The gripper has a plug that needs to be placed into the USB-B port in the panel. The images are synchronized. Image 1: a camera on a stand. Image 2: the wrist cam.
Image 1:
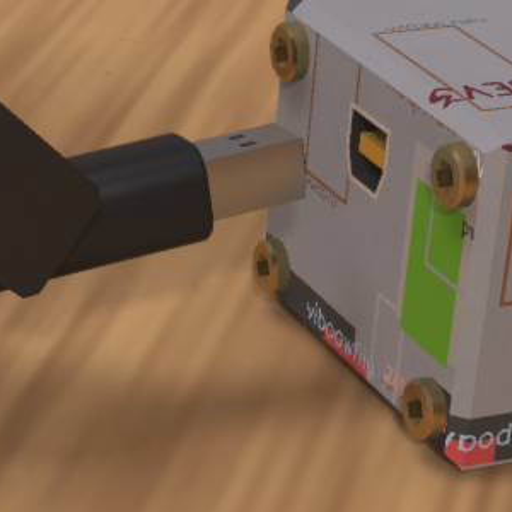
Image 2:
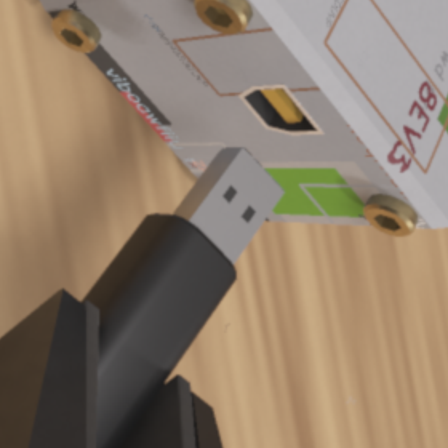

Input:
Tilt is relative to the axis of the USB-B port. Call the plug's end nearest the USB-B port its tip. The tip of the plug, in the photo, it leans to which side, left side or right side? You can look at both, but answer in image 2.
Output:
right

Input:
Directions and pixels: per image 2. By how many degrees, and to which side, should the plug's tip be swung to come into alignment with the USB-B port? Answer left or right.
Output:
7.5 degrees, left

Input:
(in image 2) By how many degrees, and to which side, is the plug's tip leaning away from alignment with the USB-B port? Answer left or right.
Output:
7.5 degrees, right

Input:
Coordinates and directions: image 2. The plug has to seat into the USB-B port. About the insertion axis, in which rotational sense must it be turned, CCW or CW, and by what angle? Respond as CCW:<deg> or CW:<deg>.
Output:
CW:9.4

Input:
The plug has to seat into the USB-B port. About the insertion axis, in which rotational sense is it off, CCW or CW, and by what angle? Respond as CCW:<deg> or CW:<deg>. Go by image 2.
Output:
CCW:9.4

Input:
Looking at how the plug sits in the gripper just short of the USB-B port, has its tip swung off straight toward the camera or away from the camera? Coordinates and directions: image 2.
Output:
Its tip has swung 4.5° toward the camera.

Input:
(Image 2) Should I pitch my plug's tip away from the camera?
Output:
Yes.

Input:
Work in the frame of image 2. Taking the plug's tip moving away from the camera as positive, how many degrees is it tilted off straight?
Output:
-4.5°
